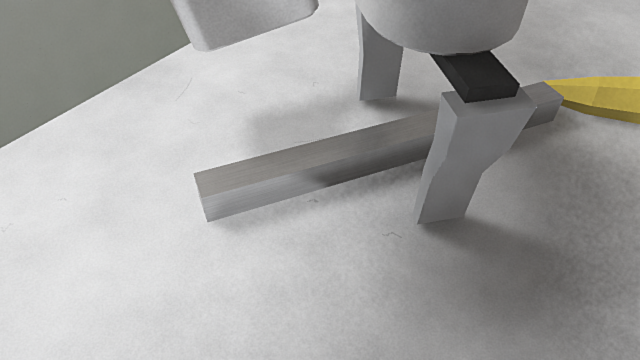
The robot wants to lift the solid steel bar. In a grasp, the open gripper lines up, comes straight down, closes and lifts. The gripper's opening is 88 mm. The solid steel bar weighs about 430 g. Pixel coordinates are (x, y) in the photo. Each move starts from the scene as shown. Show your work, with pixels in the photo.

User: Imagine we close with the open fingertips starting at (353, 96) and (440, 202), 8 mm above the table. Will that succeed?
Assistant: Way in: clear.
The fingers overlap it by 8 mm from their tips.
Width at the pads: 16 mm
Once gripped, the pads press on it head-on.
Weight: about 430 g
Center of mass: (394, 143), 1 mm horizontally from the middle of where it's gripped
The pads can hold that.
Answer: Yes

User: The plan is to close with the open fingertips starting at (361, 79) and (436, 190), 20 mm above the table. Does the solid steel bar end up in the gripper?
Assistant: Way in: clear.
Between the pads: nothing. They close 4 mm short of it.
Answer: No.

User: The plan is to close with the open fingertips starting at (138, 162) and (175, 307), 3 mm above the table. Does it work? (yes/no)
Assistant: Way in: clear.
Between the pads: nothing. They close 11 mm to the side of it.
Answer: no

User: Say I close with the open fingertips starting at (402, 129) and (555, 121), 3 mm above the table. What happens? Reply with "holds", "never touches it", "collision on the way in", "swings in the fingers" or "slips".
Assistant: Way in: a finger hits the solid steel bar at (561, 97).
Answer: collision on the way in
